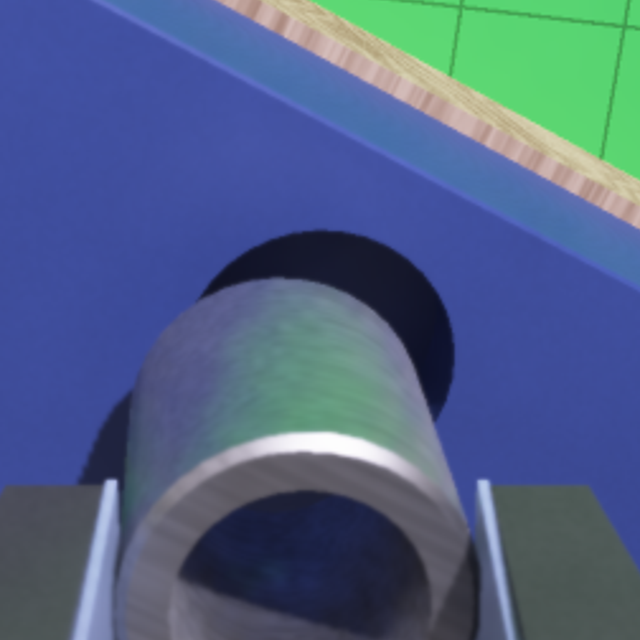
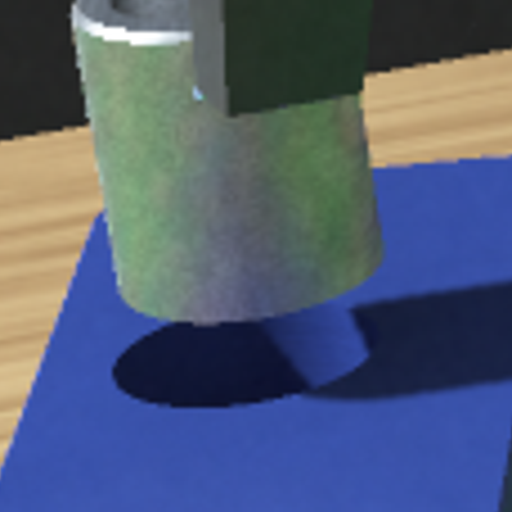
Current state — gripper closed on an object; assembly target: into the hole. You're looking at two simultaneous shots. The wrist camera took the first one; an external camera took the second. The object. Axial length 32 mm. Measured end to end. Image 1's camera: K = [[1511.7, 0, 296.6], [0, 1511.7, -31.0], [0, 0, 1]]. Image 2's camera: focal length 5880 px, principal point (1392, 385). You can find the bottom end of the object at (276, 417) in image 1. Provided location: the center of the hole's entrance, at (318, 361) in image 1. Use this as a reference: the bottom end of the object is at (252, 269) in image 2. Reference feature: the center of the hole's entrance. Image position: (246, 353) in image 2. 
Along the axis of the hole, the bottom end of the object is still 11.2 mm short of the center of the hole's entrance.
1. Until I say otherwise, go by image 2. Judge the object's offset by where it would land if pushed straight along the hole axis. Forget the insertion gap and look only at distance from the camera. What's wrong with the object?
Too close to the camera.
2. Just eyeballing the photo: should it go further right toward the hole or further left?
It should go further left.
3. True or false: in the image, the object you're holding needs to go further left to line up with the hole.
True
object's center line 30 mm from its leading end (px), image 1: (299, 597)
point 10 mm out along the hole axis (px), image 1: (327, 405)
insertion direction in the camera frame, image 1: [-0.08, -0.17, 0.98]
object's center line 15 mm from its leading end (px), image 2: (230, 138)
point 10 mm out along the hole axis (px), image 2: (231, 267)
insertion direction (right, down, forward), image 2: [0.08, 0.91, 0.40]
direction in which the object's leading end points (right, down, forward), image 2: [0.08, 0.91, 0.40]
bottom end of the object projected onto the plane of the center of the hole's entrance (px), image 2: (268, 366)
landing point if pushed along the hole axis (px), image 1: (269, 367)
